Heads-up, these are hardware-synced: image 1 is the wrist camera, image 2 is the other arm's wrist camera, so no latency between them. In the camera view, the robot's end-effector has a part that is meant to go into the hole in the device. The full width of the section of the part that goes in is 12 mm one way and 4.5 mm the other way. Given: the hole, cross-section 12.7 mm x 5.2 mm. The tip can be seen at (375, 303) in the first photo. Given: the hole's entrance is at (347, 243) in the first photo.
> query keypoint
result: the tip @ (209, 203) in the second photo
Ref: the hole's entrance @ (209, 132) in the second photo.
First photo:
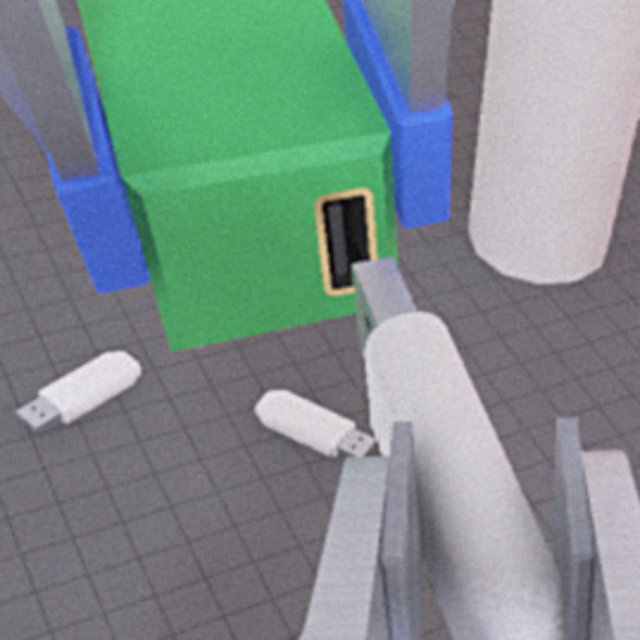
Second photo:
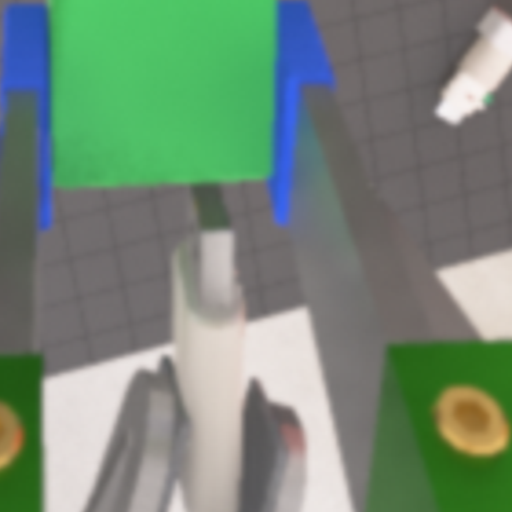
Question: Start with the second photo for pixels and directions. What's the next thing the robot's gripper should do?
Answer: It's lined up and straight, so slide it straight in.
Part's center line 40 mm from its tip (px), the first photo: (495, 588)
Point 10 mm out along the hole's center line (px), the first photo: (371, 299)
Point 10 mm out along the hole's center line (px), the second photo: (208, 195)
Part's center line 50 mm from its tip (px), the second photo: (204, 499)
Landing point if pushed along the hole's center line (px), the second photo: (210, 133)
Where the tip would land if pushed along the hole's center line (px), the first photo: (349, 242)
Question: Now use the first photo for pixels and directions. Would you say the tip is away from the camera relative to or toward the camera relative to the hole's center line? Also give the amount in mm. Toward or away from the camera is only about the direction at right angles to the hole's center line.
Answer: 0 mm
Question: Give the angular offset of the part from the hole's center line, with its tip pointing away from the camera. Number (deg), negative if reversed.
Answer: 0
